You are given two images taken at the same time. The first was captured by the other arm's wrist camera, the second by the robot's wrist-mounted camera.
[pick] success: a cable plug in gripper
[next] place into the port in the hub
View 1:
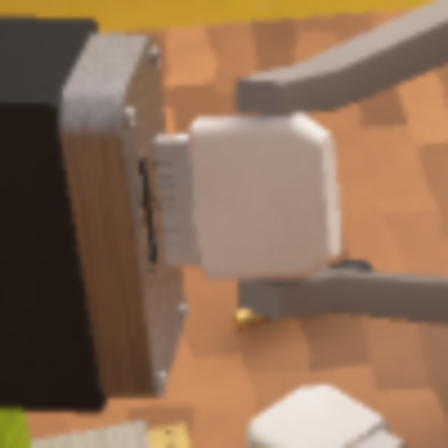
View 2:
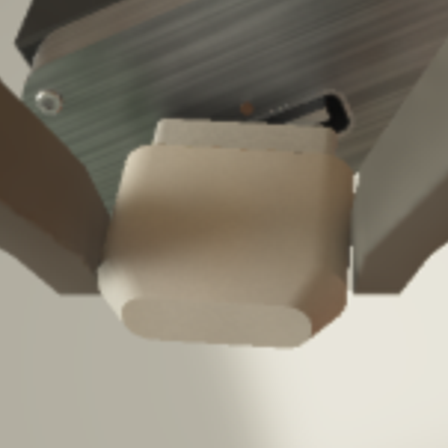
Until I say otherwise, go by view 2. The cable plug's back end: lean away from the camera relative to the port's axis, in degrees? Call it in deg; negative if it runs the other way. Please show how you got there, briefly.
If it were straight, the cable plug would be seen about 30° from end-on
It's seen about 41° from end-on
Its back end leans 41 - 30 = 11° further from the camera, so its leading end points nearer to the camera
Answer: 11
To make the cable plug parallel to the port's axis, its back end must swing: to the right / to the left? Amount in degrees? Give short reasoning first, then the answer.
Leading end at (247, 139)
30 mm back along its center line: (224, 277)
If it were straight, that would be at (242, 250)
The difference has a component of 18.0 px to the left
At about 7.11 px/mm, that's 18.0 / 7.11 = 2.5 mm
Its back end leans asin(2.5 / 30) = 5° that way, so its leading end points to the right
Answer: Right, 5°
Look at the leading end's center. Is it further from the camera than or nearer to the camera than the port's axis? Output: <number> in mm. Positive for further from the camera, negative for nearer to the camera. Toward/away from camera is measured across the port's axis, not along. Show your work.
View 2: leading end at (247, 139), port at (263, 140)
View 1: leading end at (165, 201), port at (147, 214)
Let g be the gap along the axis, d the offset away from view 2's camera, and s the offset to the right in view 2
s ≈ -2.6 mm
In view 2 it looks -0.2 mm out along the axis: 0.51 g + 0.86 d + 0.01 s = -0.2
In view 1 it looks 3.8 mm out along the axis: 0.97 g - 0.22 d + 0.03 s = 3.8
Solving: g = 3.5 mm, d = -2.3 mm
Answer: -2.3
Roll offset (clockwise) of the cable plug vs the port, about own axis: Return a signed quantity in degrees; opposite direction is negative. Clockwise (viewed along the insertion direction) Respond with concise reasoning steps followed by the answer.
Across its leading end, its midline runs from (159, 134) to (336, 143)
Matched to the port, that would run from (169, 161) to (329, 115)
So it's rolled about 23° clockwise
Answer: 23
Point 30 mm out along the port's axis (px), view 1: (282, 218)
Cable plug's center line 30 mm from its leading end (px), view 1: (294, 197)
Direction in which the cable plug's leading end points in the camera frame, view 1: [-0.96, 0.01, 0.27]
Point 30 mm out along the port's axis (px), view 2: (261, 249)
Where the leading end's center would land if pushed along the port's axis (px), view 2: (247, 127)
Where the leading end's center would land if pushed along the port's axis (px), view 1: (149, 201)
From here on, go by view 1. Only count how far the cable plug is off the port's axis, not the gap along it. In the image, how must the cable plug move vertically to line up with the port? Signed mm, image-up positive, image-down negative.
-2.9 mm
